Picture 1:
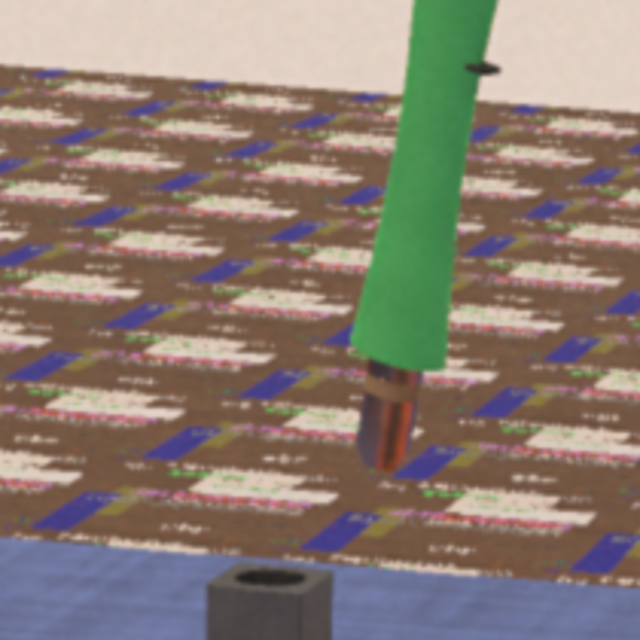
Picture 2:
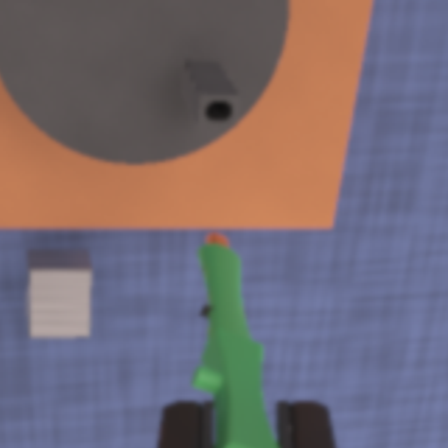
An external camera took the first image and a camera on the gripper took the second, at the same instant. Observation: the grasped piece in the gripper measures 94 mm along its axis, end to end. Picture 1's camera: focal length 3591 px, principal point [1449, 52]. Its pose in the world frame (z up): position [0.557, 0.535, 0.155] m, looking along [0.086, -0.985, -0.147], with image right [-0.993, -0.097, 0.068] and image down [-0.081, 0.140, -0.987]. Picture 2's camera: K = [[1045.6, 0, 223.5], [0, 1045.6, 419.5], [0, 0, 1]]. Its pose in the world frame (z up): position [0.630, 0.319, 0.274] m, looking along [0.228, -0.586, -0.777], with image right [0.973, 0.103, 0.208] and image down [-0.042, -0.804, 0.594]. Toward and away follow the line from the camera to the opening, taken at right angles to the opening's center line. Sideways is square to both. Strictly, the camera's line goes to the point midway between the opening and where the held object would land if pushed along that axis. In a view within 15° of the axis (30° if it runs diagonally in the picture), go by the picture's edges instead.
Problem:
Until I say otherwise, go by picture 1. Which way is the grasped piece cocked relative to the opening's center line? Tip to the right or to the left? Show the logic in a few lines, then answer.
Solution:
Tip at [380, 464]
30 mm back along its center line: [427, 171]
If it were straight, that would be at [387, 158]
The difference has a component of 39.1 px to the right
At about 10.99 px/mm, that's 39.1 / 10.99 = 3.6 mm
Its tail end leans asin(3.6 / 30) = 7° that way, so its tip points to the left
=> Left

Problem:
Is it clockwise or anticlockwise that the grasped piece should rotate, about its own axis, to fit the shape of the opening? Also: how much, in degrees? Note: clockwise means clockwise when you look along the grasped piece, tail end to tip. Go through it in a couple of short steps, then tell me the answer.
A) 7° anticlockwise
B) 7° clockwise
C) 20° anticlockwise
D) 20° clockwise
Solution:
Across its tip, its midline runs from [366, 458] to [393, 470]
Matched to the opening, that would run from [362, 460] to [397, 469]
So it's rolled about 20° clockwise
=> C

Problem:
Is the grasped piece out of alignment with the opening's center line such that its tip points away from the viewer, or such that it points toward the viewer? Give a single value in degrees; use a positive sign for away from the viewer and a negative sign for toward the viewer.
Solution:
+7

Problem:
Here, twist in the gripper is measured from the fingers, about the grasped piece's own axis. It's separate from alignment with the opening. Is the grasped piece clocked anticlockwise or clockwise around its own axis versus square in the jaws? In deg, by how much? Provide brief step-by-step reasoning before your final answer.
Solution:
Across its tip, its midline runs from [366, 458] to [393, 470]
Square in the fingers, that would run from [362, 461] to [397, 468]
So it's rolled about 25° clockwise
=> 25° clockwise

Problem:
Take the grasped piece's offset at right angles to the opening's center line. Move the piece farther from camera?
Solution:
No

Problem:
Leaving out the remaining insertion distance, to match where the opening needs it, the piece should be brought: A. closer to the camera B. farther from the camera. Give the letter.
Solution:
A
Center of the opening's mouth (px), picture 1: [270, 577]
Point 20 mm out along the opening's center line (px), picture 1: [274, 357]
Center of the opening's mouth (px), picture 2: [218, 111]
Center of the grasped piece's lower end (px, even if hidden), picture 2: [216, 238]
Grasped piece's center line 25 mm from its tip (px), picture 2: [222, 284]
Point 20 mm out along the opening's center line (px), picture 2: [239, 147]
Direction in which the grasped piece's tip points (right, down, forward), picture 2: [-0.06, -0.54, 0.84]
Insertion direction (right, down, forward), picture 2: [-0.21, -0.59, 0.78]
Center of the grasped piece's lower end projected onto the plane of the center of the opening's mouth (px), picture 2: [214, 233]
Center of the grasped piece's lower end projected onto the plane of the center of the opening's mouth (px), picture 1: [379, 488]

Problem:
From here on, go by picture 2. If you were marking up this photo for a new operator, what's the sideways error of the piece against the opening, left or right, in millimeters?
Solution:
Left, 13.1 mm

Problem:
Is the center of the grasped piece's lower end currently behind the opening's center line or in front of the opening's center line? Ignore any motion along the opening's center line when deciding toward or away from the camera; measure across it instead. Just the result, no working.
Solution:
Behind

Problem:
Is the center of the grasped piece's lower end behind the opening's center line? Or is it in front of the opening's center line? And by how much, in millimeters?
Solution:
26.5 mm behind
